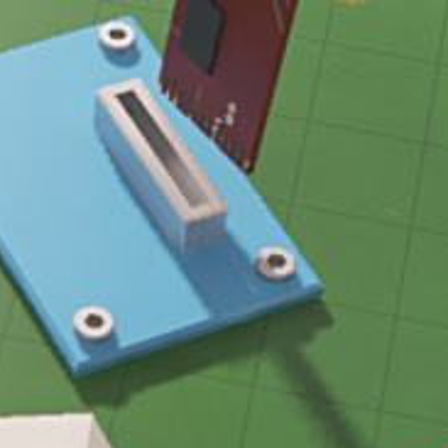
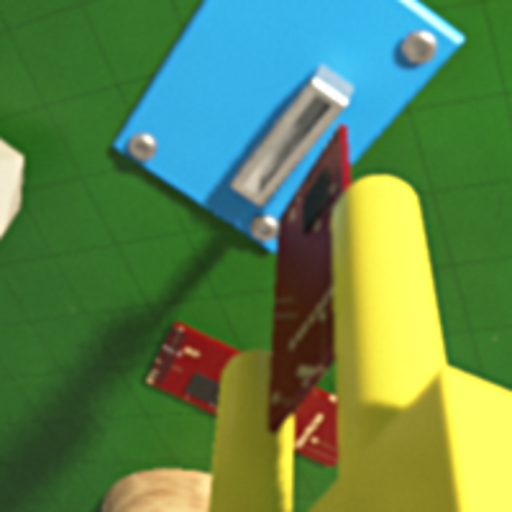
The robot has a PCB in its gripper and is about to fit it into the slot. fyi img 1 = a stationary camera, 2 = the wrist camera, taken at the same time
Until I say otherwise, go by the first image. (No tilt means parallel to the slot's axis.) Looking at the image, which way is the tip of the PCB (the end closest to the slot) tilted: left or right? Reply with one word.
left

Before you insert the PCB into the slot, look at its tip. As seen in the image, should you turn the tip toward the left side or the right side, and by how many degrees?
The right side, 4 degrees

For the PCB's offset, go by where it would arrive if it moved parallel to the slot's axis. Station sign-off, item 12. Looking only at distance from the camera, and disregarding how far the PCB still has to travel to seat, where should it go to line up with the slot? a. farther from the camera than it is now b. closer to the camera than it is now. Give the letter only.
b

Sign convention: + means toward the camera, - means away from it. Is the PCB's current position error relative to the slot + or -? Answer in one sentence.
The error is -.

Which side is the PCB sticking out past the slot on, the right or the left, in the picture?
right

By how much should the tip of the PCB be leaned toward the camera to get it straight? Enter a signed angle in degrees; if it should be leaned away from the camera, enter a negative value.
-11°

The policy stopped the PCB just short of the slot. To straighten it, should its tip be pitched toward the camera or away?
Its tip should be pitched away from the camera.

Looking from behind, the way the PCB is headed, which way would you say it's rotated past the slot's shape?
Counterclockwise.
